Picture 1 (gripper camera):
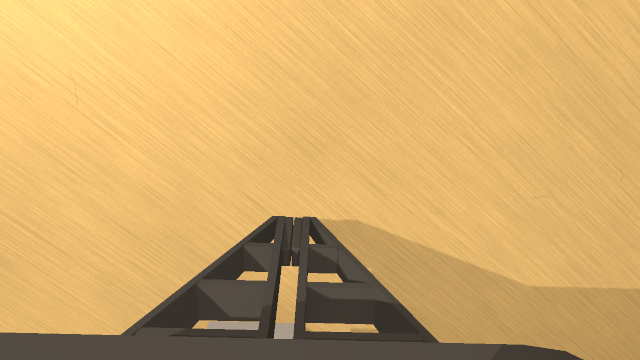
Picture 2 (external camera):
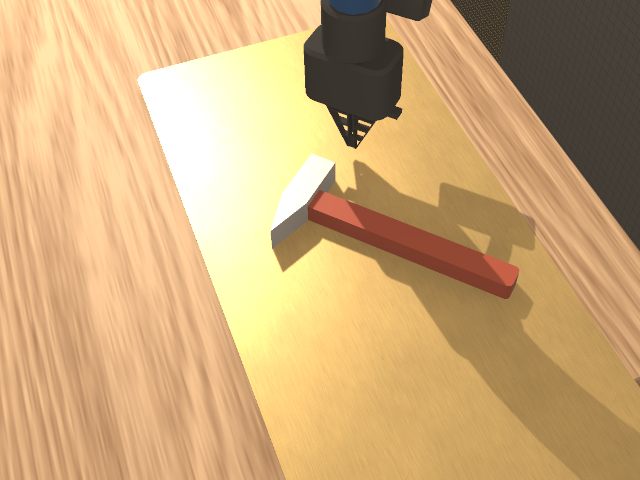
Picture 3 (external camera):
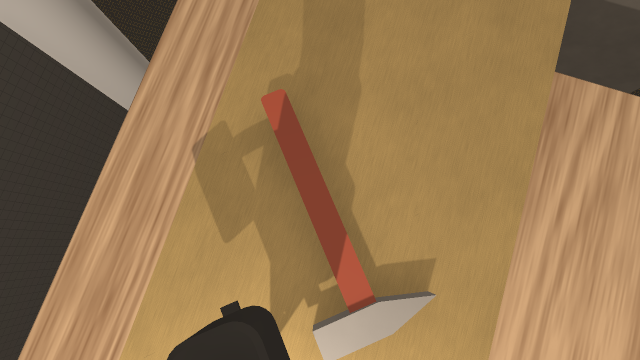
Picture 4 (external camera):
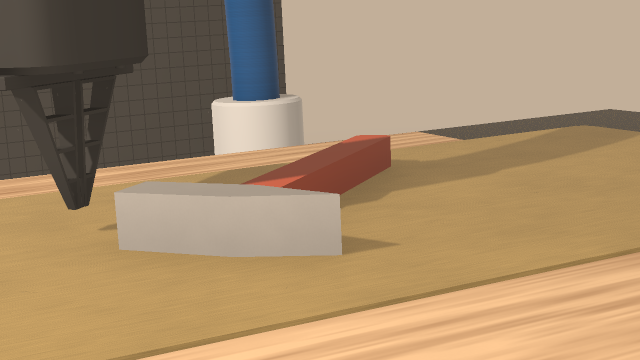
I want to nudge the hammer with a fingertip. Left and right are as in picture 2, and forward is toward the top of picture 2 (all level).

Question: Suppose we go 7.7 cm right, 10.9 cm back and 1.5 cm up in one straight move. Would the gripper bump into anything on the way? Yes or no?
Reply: No
